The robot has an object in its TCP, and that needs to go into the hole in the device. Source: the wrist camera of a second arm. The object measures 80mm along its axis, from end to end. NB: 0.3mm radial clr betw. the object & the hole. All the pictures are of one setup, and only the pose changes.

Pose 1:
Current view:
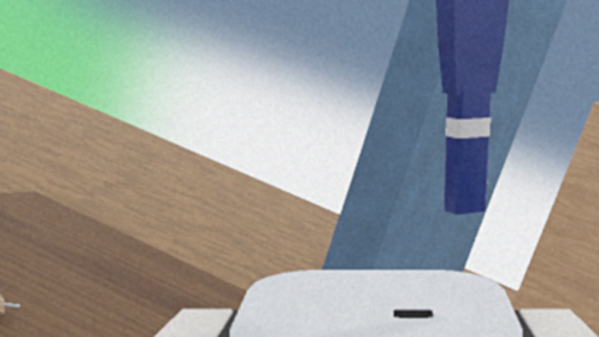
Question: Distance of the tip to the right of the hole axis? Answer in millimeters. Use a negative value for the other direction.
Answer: 5.4
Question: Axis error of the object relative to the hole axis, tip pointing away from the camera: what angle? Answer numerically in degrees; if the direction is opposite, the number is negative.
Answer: 0
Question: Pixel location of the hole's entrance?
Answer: (413, 313)
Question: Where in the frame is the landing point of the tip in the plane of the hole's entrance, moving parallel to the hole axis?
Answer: (461, 312)

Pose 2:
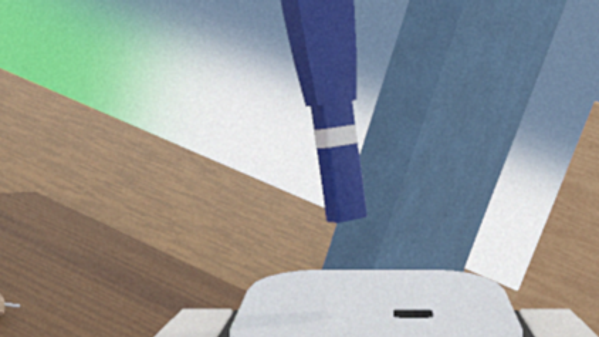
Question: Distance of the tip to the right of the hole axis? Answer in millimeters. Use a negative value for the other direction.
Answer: -7.4
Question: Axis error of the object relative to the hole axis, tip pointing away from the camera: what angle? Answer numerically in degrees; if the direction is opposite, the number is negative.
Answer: -5
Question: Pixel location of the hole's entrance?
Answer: (413, 313)
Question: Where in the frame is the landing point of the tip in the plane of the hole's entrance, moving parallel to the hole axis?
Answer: (348, 310)

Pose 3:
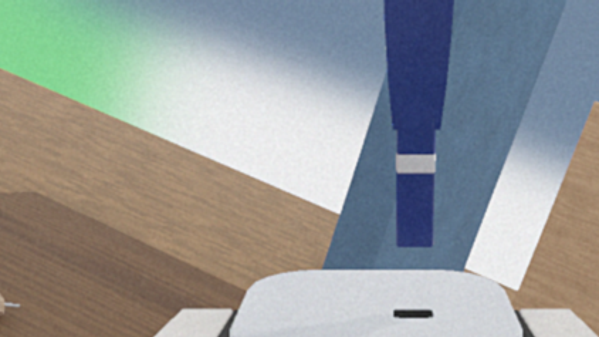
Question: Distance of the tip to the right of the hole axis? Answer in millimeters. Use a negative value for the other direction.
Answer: 0.0
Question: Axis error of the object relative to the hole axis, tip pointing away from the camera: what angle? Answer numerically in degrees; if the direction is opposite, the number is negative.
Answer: 0
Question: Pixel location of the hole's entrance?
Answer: (413, 313)
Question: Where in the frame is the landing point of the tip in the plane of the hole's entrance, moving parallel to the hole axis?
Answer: (413, 313)

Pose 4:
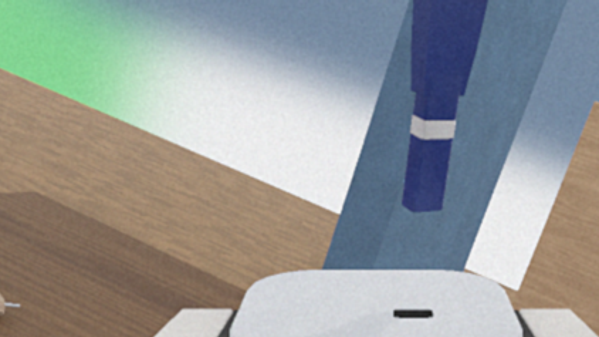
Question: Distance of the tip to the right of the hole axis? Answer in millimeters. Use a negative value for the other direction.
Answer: 0.8
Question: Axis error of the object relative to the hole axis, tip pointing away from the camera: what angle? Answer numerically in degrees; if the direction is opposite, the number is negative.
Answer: 7
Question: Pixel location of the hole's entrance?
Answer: (413, 313)
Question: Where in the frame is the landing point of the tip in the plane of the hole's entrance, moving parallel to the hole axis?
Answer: (419, 308)

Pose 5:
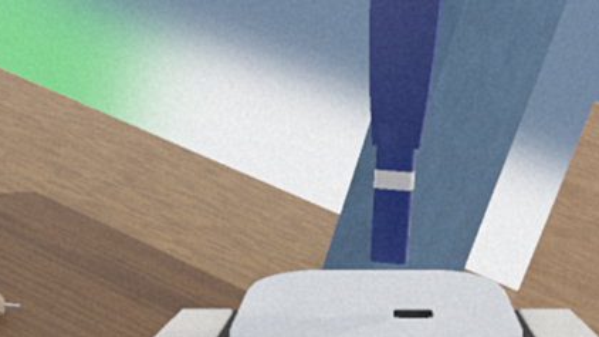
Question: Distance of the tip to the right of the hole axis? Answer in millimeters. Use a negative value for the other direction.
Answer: -2.8
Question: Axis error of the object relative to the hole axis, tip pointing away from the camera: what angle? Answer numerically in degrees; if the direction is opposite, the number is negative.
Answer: -4
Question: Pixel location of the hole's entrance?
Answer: (413, 313)
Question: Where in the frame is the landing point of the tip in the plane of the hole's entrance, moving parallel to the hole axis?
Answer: (388, 313)

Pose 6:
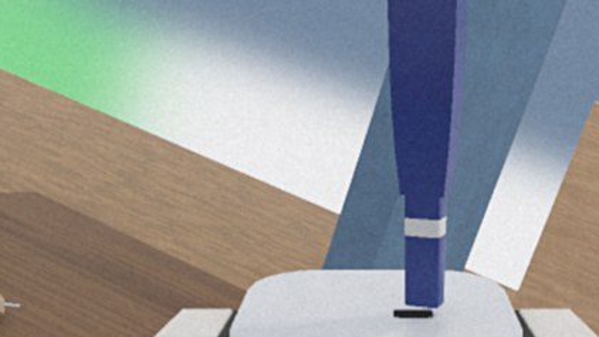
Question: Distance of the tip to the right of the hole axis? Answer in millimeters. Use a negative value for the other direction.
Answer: 1.2
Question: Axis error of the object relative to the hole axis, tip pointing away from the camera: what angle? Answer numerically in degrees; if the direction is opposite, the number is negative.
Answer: 0
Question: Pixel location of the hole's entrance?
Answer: (413, 313)
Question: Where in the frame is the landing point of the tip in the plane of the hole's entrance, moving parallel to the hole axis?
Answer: (424, 313)

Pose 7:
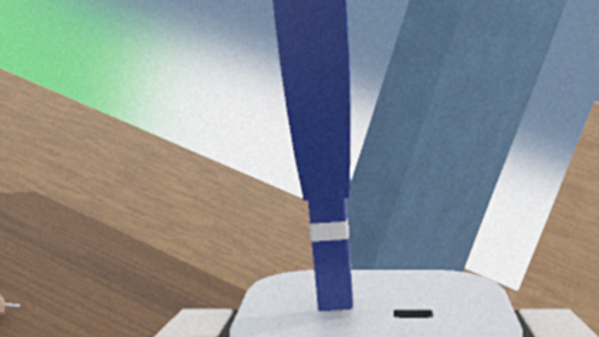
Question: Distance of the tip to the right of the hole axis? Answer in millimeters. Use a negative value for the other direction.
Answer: -8.7
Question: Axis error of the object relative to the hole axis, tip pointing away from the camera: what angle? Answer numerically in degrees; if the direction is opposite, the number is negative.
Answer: -2
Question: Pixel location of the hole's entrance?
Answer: (413, 313)
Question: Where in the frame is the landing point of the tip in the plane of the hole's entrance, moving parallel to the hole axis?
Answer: (336, 313)

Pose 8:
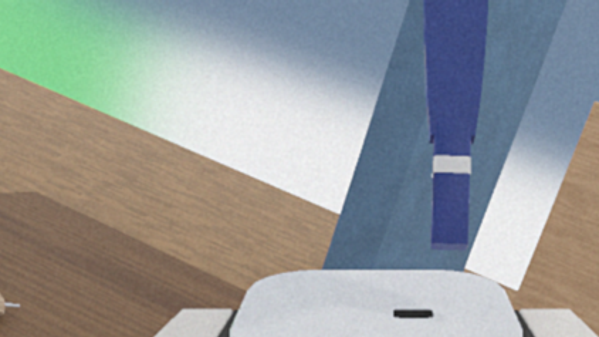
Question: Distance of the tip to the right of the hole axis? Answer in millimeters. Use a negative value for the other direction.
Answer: 3.8
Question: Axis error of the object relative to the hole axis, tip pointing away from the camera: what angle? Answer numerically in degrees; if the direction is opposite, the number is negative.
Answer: -29
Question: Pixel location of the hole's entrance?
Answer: (413, 313)
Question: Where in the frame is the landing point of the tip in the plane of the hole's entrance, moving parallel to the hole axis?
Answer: (447, 313)
